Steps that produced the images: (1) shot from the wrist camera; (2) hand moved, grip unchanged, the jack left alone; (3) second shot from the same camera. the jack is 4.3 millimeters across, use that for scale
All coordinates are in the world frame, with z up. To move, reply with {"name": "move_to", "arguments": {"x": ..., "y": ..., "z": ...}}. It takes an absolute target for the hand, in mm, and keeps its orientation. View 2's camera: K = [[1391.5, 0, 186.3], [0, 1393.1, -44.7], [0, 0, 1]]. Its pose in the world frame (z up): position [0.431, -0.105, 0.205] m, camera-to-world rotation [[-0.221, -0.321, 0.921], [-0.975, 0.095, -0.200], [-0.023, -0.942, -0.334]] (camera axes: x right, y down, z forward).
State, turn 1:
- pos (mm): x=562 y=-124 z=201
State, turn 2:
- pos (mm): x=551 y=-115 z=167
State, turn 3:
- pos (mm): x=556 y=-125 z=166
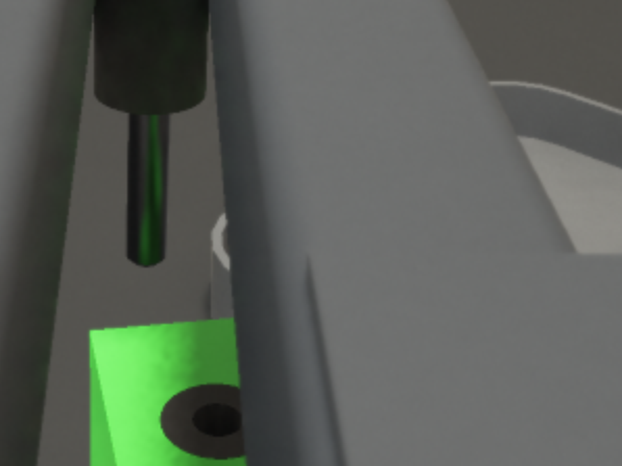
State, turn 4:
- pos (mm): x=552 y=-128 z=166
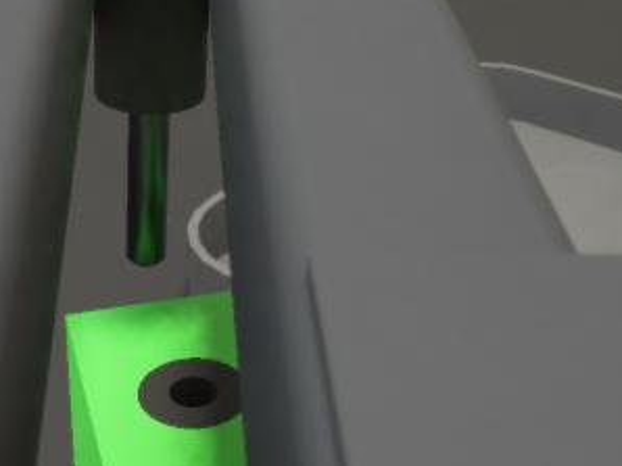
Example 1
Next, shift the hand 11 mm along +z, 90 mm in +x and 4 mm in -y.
{"name": "move_to", "arguments": {"x": 642, "y": -132, "z": 177}}
